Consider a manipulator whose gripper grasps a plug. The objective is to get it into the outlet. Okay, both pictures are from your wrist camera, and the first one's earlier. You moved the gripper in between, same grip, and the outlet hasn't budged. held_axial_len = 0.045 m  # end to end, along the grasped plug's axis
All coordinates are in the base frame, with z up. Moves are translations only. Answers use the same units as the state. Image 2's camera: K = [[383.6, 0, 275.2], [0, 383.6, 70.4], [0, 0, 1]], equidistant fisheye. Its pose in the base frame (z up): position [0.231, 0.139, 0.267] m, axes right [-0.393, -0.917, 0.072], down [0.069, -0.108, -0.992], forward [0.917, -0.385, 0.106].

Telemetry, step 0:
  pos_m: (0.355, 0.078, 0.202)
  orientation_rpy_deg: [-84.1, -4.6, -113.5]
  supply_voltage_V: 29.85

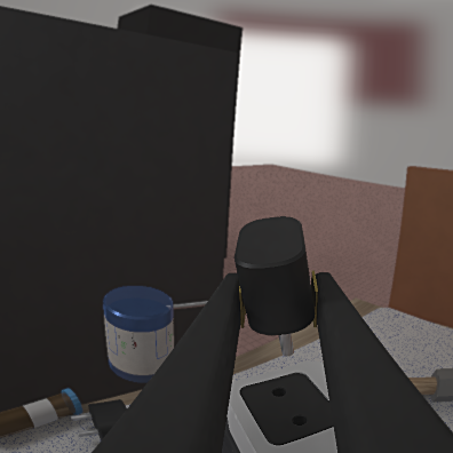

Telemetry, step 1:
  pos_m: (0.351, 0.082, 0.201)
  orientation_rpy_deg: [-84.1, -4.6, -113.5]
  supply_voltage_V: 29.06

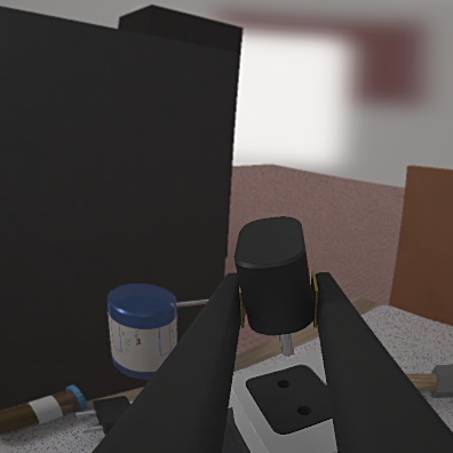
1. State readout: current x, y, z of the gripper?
(0.351, 0.082, 0.201)
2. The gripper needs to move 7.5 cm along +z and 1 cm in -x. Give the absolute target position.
(0.341, 0.082, 0.276)
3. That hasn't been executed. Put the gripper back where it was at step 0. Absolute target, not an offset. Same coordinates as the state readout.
(0.355, 0.078, 0.202)
